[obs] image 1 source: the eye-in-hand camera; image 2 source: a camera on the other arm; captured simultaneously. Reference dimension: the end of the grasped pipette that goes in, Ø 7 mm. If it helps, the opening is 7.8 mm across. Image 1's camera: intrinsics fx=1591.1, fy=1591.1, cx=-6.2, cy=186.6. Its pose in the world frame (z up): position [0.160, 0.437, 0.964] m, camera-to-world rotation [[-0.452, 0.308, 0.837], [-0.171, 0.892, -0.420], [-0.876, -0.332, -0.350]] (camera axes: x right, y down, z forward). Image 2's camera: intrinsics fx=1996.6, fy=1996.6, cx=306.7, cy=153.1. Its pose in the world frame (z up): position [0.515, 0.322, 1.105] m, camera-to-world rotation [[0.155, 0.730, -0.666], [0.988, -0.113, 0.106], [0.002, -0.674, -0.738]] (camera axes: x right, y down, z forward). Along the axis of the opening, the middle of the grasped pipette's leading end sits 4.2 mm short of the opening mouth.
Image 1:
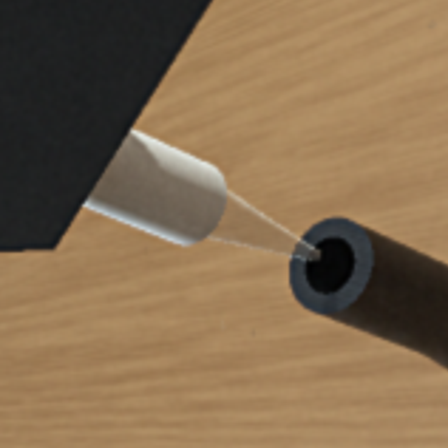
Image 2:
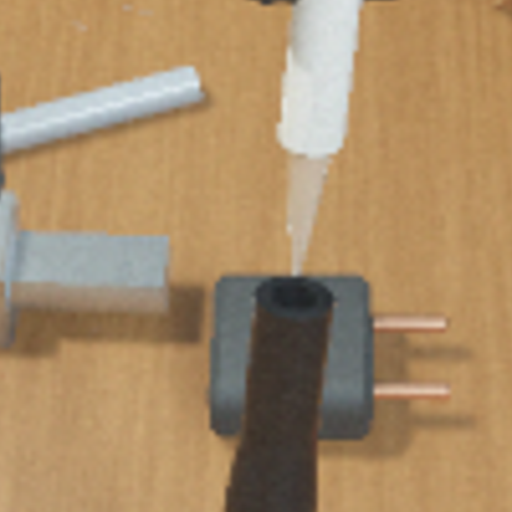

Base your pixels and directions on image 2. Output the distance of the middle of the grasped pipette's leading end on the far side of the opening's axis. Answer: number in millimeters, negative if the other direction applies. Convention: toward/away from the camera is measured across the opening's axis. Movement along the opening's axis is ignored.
1
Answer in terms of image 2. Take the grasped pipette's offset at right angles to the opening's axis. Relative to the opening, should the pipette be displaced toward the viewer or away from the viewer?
Toward the viewer
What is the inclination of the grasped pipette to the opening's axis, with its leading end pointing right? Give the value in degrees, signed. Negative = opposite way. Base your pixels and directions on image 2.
0
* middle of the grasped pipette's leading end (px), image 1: (315, 256)
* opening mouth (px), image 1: (329, 265)
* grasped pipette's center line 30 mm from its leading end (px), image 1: (163, 191)
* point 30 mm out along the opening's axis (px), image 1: (181, 202)
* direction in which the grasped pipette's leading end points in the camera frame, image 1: [0.72, 0.28, 0.64]
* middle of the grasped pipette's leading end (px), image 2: (296, 272)
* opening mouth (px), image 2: (294, 297)
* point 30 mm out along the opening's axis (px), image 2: (312, 135)
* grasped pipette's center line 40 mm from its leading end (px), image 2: (321, 51)
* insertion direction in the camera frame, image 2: [-0.10, 0.87, 0.48]
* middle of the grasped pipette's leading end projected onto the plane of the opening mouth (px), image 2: (293, 294)
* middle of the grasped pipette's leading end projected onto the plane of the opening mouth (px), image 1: (334, 264)
